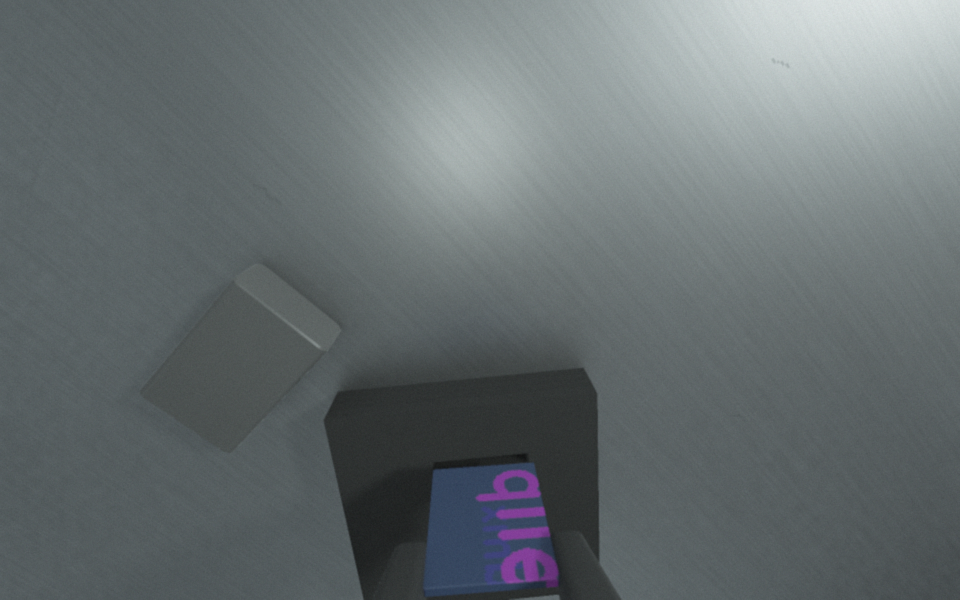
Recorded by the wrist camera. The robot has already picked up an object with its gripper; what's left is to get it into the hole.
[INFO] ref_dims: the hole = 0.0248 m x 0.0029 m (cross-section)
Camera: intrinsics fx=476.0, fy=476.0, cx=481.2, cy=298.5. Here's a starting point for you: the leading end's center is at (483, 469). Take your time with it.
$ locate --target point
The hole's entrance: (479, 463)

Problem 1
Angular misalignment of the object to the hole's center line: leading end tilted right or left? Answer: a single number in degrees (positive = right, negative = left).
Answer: -0.1
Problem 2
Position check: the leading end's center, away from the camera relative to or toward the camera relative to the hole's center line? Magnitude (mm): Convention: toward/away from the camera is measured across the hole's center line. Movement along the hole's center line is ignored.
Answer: 6 mm toward
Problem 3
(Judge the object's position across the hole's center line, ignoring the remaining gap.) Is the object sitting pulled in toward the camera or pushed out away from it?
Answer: Pulled in toward the camera, 6 mm.
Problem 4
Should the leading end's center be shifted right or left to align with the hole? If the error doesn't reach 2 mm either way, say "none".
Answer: none
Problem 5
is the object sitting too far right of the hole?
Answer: yes
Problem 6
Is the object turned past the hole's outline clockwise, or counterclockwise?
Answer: clockwise
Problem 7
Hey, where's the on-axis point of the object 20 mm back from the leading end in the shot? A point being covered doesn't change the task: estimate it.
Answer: (488, 534)
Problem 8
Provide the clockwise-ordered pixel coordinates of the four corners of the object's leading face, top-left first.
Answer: (433, 469), (533, 462), (533, 469), (434, 476)
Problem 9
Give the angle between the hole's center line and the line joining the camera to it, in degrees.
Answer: 37.5
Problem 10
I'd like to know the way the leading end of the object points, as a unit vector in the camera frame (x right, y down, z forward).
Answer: [-0.04, -0.31, 0.95]
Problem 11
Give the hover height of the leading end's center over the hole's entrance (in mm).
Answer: 10
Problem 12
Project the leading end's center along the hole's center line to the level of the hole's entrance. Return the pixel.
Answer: (482, 444)
